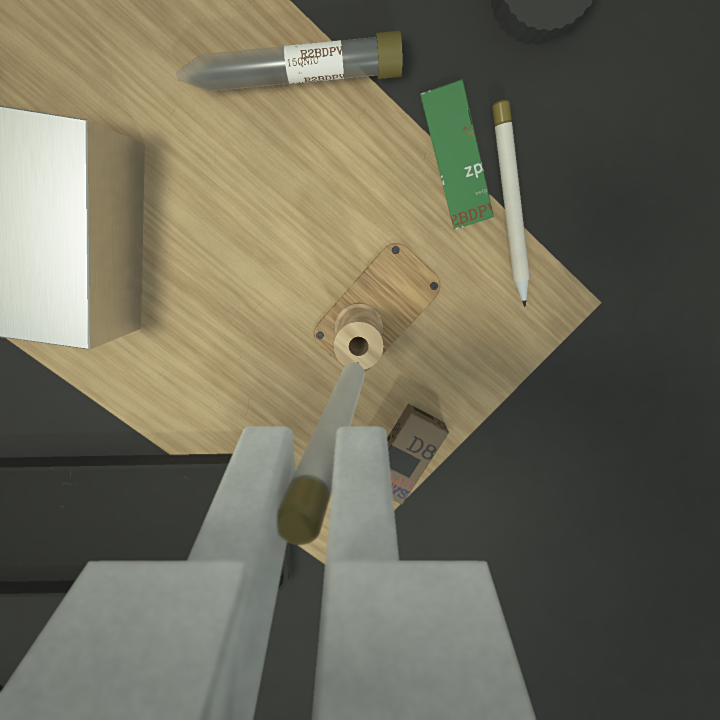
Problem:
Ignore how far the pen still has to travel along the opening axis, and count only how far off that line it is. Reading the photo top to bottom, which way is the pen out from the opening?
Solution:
Toward the top
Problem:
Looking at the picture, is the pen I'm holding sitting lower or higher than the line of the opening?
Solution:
higher
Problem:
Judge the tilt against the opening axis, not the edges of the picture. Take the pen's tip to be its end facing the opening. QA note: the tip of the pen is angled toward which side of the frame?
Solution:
Right
